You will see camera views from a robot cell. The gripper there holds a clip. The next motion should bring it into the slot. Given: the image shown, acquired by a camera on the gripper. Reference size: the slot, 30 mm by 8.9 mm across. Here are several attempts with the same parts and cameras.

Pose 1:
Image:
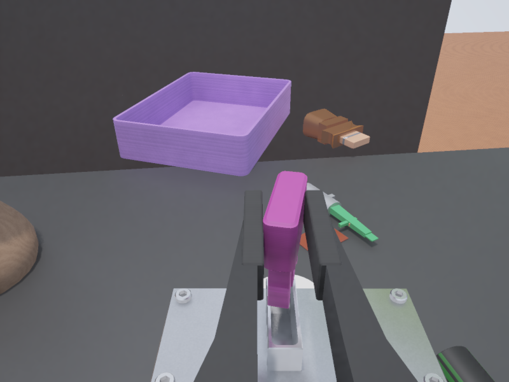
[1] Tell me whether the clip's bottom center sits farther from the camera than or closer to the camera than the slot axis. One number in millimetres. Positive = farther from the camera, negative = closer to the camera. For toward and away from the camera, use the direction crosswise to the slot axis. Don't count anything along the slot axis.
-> 8
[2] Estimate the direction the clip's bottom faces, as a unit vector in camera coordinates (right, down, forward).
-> [0.01, 0.85, 0.52]

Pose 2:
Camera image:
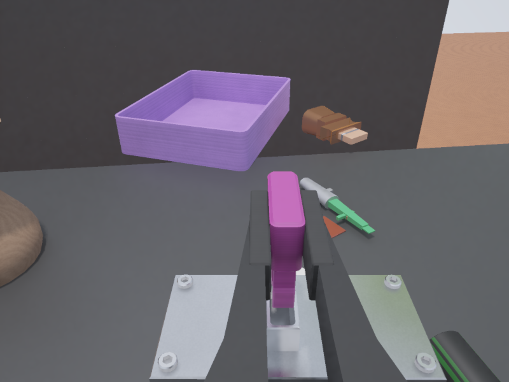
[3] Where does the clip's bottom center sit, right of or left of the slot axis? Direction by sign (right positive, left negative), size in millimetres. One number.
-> 0
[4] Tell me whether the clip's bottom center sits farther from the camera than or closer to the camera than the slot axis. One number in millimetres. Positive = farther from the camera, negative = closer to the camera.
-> 0
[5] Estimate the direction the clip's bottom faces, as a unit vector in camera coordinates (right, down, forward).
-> [0.01, 0.86, 0.52]

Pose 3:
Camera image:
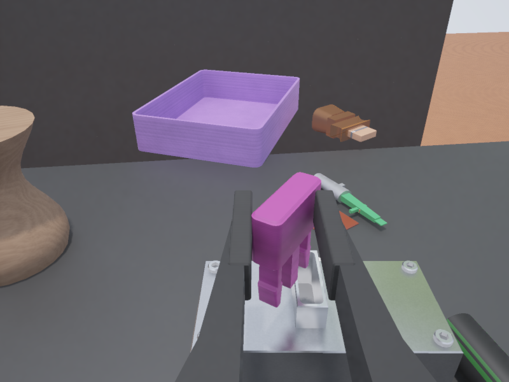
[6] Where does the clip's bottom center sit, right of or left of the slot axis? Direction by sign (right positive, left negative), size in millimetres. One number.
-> -9
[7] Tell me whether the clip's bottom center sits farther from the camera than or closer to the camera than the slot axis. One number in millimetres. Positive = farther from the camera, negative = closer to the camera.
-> -14
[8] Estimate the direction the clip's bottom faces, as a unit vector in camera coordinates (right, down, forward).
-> [0.01, 0.86, 0.52]

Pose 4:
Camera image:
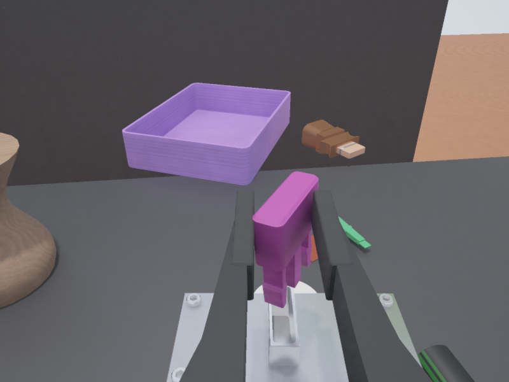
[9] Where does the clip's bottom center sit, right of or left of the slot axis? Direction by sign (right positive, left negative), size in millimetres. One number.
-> 2
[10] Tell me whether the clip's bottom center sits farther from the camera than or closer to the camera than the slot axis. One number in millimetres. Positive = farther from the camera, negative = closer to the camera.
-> -6
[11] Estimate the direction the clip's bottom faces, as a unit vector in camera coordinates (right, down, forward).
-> [0.05, 0.85, 0.52]

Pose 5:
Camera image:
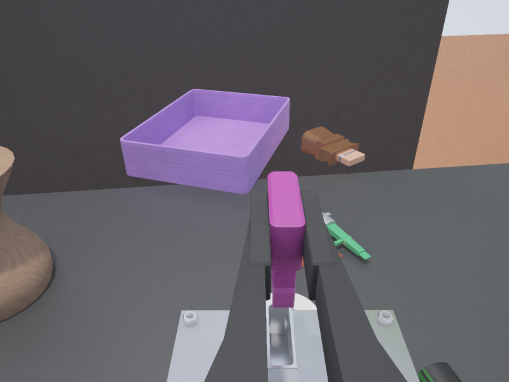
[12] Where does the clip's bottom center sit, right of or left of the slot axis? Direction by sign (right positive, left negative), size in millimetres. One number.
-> 0
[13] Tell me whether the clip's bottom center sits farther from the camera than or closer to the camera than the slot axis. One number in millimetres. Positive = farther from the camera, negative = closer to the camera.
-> 0
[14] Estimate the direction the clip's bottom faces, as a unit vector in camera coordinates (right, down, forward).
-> [0.01, 0.86, 0.52]

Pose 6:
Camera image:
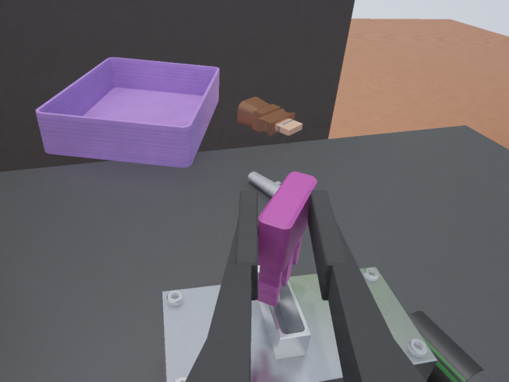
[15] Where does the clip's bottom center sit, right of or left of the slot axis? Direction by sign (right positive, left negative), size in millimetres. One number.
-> -3
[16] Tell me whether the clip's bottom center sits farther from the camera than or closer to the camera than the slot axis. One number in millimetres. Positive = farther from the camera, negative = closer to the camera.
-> 1
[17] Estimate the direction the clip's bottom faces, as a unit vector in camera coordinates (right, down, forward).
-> [-0.07, 0.83, 0.55]

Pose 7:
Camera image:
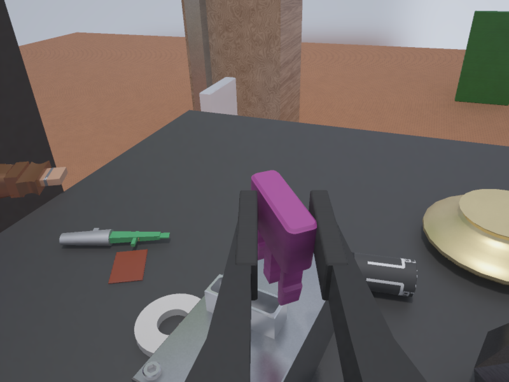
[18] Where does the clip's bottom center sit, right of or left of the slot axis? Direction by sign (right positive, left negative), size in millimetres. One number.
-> 12
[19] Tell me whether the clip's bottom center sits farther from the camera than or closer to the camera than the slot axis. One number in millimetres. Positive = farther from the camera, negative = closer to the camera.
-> -7
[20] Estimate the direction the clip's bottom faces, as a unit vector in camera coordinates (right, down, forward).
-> [-0.03, 0.81, 0.59]
